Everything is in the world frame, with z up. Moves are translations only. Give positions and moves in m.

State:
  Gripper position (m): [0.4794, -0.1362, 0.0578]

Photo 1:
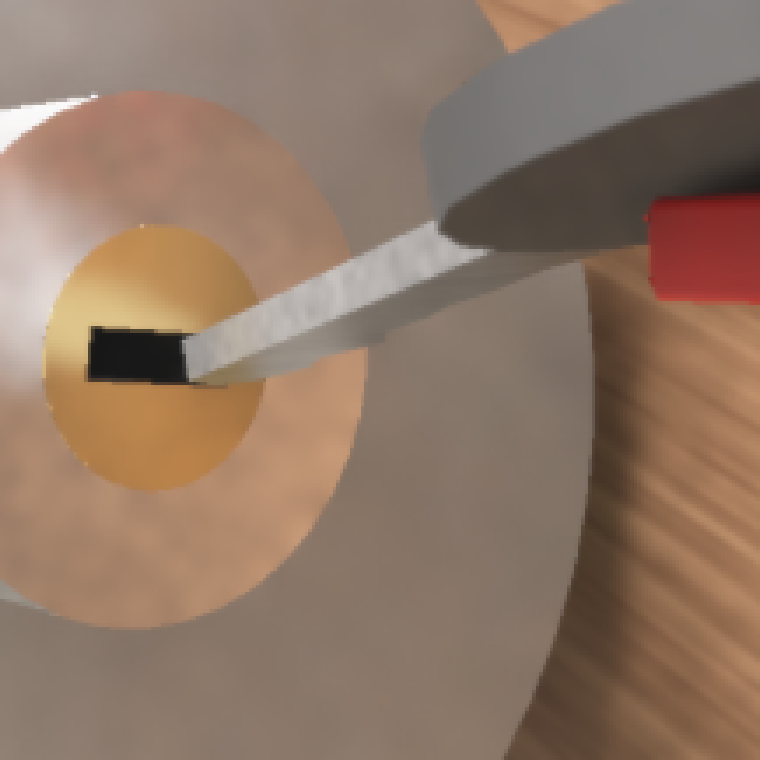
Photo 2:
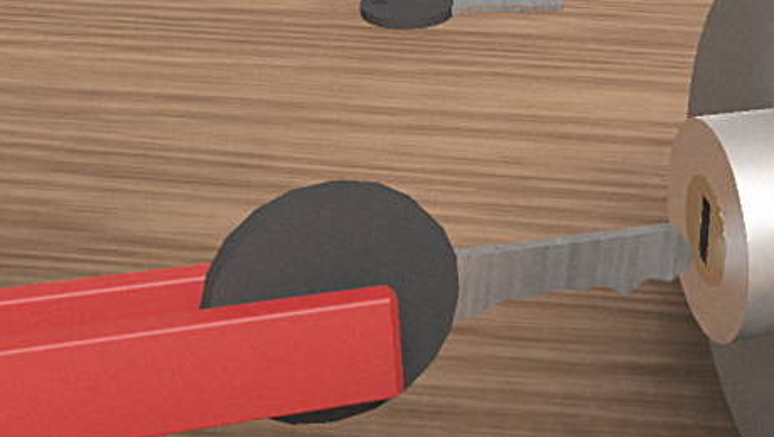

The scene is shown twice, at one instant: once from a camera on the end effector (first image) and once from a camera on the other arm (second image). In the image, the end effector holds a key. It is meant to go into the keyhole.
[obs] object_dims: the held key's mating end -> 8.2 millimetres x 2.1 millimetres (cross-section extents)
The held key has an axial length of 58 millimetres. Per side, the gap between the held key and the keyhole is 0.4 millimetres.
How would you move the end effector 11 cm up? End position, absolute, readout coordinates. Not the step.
[0.4794, -0.1362, 0.1678]
